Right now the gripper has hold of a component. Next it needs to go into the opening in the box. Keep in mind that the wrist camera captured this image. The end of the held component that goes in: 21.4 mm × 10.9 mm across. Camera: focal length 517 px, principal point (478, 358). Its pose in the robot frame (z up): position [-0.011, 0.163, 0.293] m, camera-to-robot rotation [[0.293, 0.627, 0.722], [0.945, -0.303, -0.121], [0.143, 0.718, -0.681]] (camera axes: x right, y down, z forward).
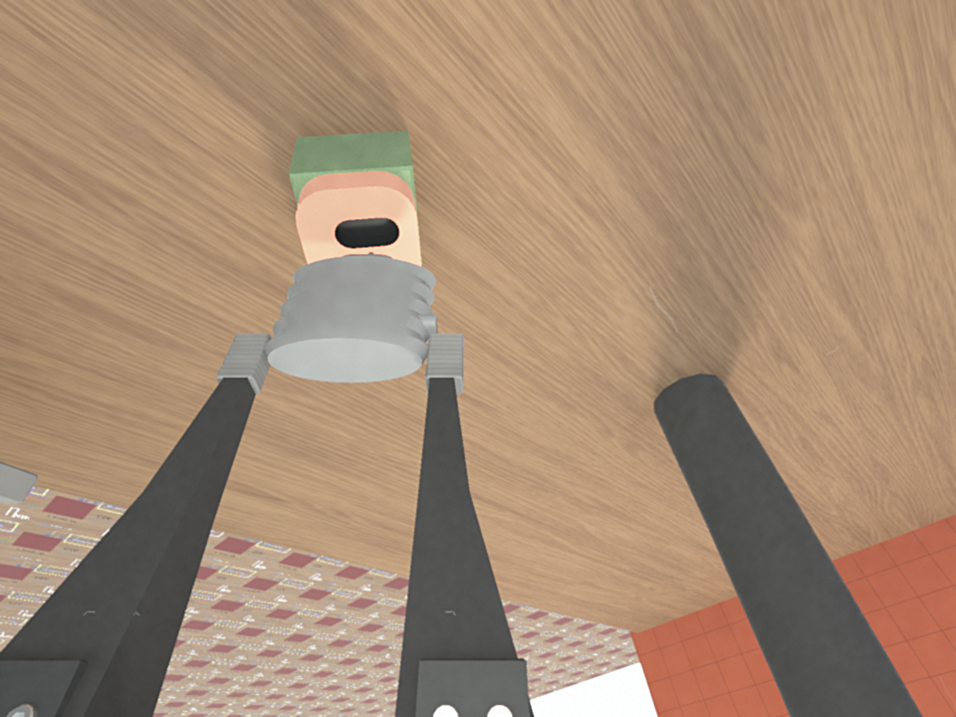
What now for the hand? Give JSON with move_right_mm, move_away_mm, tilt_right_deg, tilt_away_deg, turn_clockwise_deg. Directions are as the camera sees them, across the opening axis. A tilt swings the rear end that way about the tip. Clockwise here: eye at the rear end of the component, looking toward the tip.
{"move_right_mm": -0.2, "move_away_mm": -4.9, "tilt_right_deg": 8, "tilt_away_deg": -1, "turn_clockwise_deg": 0}
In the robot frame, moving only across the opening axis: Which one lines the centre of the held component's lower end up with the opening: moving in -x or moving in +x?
-x
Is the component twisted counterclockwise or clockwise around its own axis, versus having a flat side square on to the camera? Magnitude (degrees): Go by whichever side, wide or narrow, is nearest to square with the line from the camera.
19° counterclockwise
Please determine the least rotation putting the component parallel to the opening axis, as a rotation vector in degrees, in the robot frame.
[-8, 2, 0]
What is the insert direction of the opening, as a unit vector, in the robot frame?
[0.00, 0.00, -1.00]
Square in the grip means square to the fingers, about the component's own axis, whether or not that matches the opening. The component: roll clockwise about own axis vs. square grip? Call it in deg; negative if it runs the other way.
0
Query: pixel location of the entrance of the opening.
(367, 233)
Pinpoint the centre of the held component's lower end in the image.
(367, 267)
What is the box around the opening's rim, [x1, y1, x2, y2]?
[334, 217, 399, 248]
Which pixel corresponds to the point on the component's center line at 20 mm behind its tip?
(358, 307)
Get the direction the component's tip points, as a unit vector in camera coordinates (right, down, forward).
[0.00, -0.73, 0.69]
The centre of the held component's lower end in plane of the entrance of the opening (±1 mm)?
No
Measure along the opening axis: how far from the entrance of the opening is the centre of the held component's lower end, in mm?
12.5 mm
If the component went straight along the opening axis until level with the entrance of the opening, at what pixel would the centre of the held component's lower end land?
(367, 245)
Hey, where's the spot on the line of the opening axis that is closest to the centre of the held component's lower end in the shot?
(367, 254)
